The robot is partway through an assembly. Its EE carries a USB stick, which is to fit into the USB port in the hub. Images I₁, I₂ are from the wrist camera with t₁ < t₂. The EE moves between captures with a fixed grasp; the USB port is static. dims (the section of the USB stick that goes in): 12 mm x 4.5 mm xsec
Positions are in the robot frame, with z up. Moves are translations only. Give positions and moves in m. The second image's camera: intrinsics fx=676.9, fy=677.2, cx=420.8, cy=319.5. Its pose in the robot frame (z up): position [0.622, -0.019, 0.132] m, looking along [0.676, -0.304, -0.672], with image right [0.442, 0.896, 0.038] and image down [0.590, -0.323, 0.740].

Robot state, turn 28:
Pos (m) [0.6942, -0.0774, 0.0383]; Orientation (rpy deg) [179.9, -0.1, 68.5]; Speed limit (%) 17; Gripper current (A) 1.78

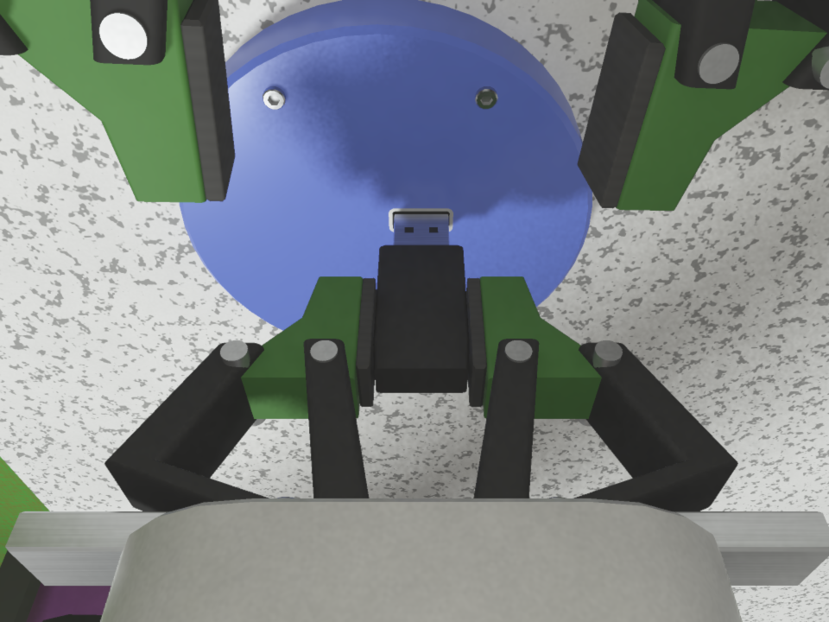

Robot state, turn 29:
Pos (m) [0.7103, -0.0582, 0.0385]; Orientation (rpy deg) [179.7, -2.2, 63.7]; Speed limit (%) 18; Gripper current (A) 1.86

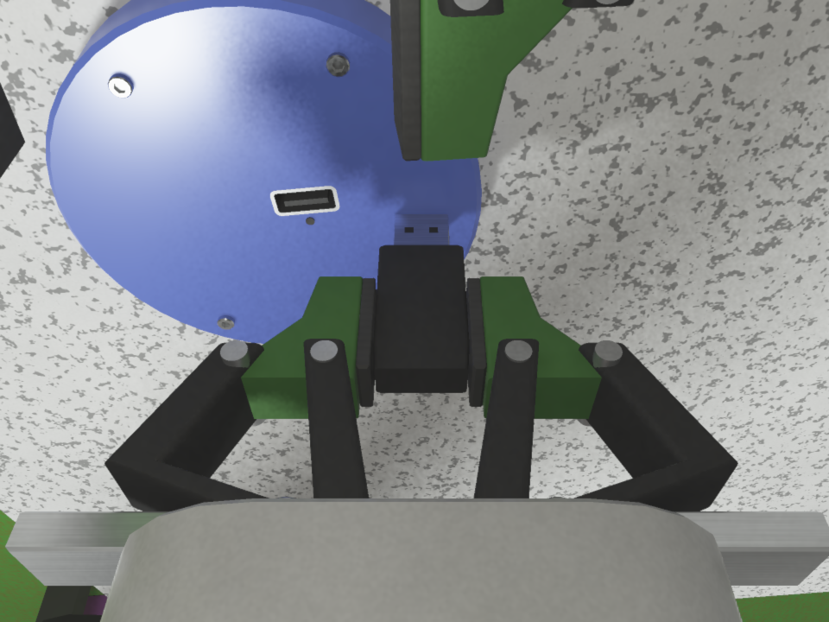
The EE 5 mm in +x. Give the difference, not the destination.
[0.0050, 0.0000, 0.0000]
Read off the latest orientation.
[179.7, -2.2, 63.7]
